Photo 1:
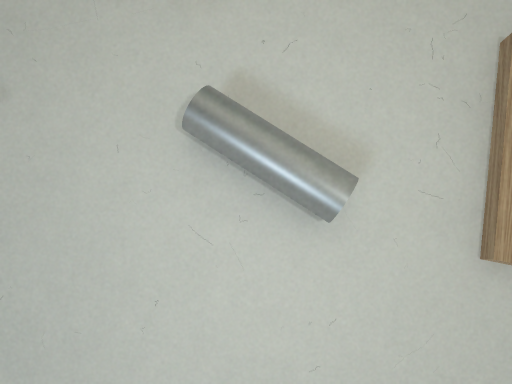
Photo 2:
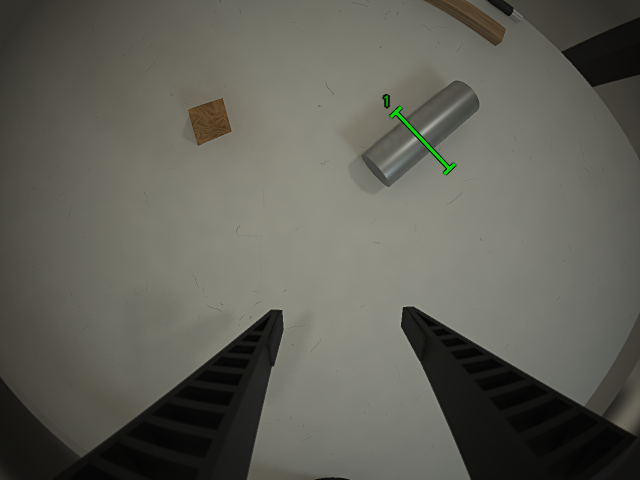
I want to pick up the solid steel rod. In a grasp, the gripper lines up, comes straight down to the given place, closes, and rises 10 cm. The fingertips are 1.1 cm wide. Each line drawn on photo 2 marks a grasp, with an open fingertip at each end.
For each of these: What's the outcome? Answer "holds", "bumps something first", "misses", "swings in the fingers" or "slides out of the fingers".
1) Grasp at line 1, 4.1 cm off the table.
misses
